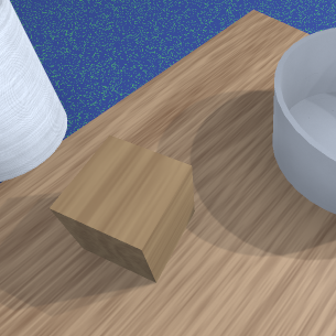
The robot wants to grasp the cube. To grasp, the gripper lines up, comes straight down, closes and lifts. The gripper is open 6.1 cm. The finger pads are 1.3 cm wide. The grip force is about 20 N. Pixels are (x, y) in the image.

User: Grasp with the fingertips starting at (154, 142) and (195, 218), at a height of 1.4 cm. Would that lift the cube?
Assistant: No
